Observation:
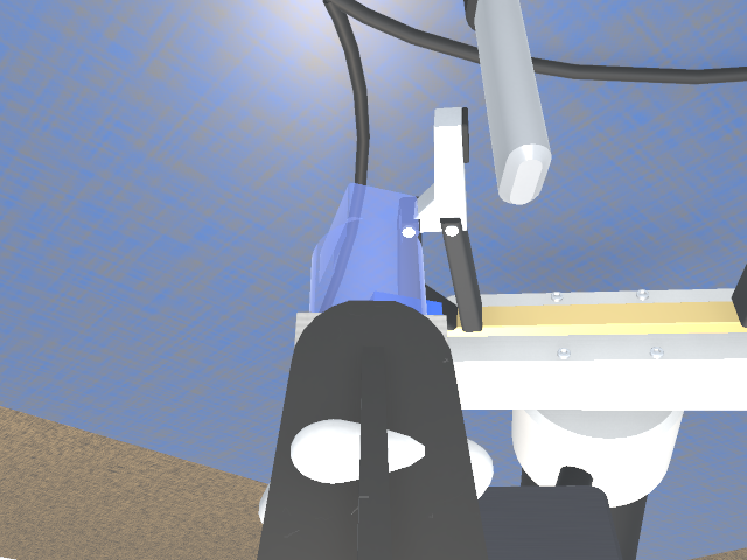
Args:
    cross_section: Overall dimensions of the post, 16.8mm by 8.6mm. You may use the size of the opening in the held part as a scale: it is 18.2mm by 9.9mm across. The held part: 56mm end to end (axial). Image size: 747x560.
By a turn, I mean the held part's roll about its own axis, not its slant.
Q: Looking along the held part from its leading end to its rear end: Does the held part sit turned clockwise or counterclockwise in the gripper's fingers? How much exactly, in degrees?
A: 15° counterclockwise
